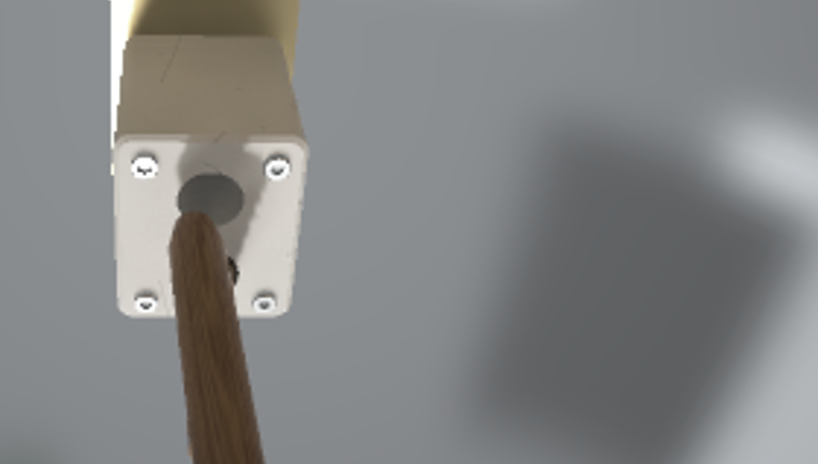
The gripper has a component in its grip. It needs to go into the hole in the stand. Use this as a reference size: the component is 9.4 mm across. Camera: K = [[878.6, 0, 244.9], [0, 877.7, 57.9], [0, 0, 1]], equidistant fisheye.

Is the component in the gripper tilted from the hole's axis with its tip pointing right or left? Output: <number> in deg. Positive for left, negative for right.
4
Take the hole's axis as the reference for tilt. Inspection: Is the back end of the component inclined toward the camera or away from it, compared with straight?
The back end is inclined 6° away from the camera.
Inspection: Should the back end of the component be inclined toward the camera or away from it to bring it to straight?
The back end should be inclined 6° toward the camera.
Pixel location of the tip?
[193, 225]
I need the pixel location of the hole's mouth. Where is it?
[210, 200]
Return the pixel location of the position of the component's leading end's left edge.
[174, 227]
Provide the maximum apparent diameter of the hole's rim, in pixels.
68 px
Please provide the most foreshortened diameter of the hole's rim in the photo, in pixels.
54 px
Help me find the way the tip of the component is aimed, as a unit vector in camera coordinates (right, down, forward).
[-0.14, -0.54, 0.83]
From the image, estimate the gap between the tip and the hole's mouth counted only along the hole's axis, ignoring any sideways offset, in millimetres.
7.3 mm
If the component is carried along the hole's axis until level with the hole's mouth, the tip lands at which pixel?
[192, 199]
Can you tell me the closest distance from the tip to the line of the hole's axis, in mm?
3.3 mm
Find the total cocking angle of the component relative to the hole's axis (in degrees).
7°
